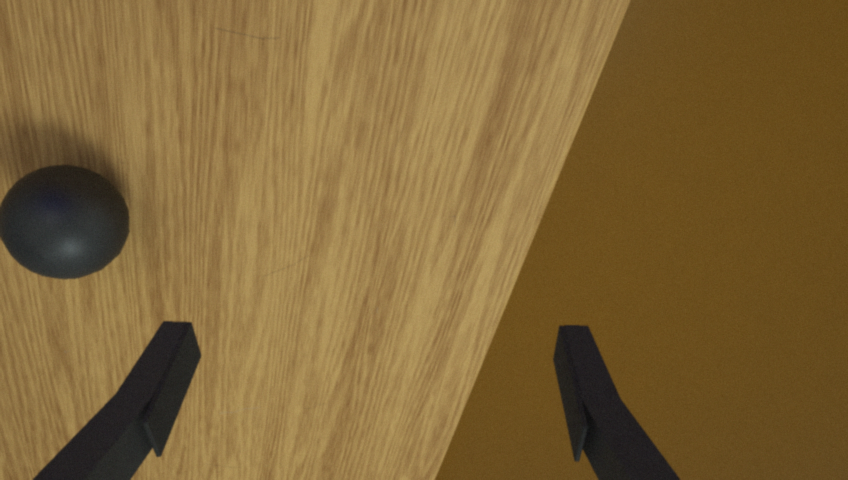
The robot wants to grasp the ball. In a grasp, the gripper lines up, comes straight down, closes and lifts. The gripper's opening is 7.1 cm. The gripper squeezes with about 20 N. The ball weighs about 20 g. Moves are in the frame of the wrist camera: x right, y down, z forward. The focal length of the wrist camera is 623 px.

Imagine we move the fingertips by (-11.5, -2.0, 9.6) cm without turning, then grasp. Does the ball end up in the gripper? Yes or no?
Yes

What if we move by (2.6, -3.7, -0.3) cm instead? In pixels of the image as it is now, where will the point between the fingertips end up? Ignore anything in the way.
(511, 152)

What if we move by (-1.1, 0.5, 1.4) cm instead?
(333, 351)
